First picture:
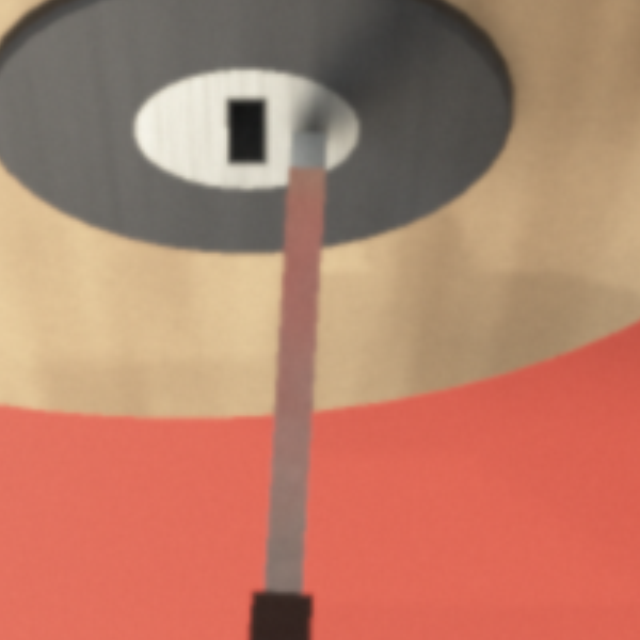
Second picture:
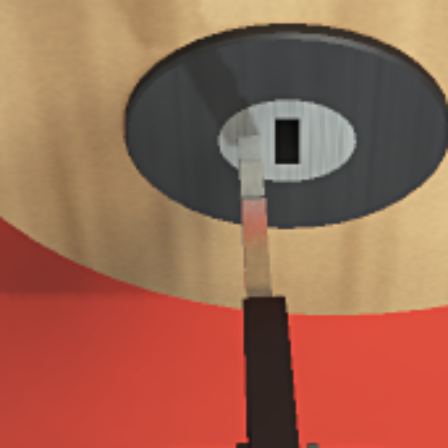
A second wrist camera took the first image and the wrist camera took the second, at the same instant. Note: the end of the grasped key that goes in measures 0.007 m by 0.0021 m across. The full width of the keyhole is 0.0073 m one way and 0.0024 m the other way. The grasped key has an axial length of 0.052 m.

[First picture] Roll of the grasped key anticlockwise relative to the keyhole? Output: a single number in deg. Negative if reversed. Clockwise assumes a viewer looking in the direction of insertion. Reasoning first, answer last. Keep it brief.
Across its tip, its midline runs from (291, 137) to (327, 139)
Matched to the keyhole, that would run from (291, 137) to (327, 139)
So it's rolled about 0°
So: 0

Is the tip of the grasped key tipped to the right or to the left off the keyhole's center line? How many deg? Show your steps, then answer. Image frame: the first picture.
Tip at (309, 138)
20 mm back along its center line: (289, 481)
If it were straight, that would be at (313, 460)
The difference has a component of 23.5 px to the left
At about 18.55 px/mm, that's 23.5 / 18.55 = 1.3 mm
Its rear end leans asin(1.3 / 20) = 4° that way, so its tip points to the right
So: right, 4°

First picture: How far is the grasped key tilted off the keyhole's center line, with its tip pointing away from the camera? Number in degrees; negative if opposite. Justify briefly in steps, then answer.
If it were straight, the grasped key would be seen about 58° from end-on
It's seen about 70° from end-on
Its rear end leans 70 - 58 = 12° further from the camera, so its tip points nearer to the camera
So: -12

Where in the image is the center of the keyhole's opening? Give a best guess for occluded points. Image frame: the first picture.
(246, 131)

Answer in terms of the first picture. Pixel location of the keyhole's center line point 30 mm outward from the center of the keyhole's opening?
(244, 637)

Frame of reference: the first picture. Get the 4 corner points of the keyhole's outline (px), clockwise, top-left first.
(225, 97), (267, 97), (267, 163), (227, 163)

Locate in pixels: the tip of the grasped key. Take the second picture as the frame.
(248, 144)

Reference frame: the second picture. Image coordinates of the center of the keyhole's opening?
(287, 141)

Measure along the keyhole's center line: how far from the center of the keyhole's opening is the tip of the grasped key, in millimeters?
0.4 mm

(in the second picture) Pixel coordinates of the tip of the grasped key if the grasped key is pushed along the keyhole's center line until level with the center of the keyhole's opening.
(248, 140)

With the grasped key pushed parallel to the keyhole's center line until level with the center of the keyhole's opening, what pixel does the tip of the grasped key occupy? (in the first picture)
(309, 132)
